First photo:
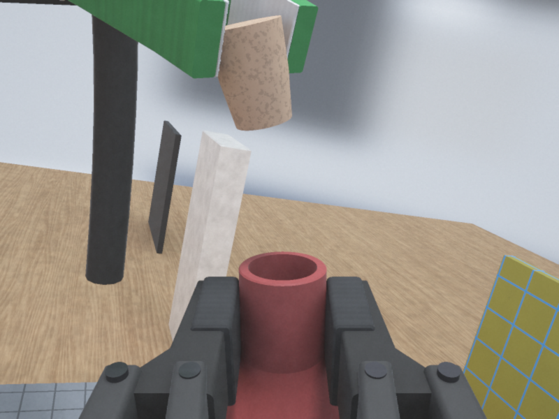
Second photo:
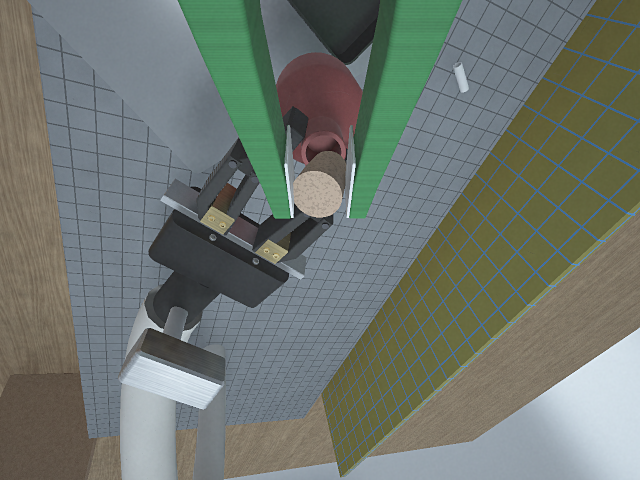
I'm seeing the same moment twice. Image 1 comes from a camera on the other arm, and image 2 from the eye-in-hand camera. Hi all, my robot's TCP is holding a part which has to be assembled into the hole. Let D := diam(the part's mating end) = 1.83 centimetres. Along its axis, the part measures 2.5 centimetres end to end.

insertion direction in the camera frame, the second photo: [-0.04, -0.58, 0.81]
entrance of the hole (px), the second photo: [323, 153]
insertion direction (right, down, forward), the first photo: [0.00, 0.96, 0.27]
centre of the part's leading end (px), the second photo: [329, 168]
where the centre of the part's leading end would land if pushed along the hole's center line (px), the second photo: [324, 137]
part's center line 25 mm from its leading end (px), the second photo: [316, 195]
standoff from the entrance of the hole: 39.3 mm
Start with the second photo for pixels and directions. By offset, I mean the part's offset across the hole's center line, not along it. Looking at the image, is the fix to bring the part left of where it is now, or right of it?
The fix is to bring it left.
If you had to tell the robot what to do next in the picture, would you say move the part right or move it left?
I'd say move it left.
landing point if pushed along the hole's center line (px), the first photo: [265, 257]
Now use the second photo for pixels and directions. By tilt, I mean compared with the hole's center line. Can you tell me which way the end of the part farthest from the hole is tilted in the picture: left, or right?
Left
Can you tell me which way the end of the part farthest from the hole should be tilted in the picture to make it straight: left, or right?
Right
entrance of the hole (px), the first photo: [282, 266]
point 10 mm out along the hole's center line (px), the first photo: [282, 232]
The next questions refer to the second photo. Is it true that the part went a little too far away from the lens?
No
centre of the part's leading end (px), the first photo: [263, 121]
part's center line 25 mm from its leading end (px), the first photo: [242, 23]
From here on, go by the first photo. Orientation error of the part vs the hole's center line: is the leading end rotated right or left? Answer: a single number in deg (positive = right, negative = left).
11
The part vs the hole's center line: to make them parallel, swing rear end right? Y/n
yes
